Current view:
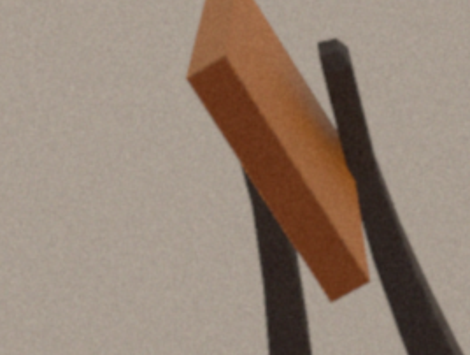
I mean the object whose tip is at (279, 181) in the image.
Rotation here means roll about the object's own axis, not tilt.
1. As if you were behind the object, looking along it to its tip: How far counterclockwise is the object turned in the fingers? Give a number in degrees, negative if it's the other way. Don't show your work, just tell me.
-17
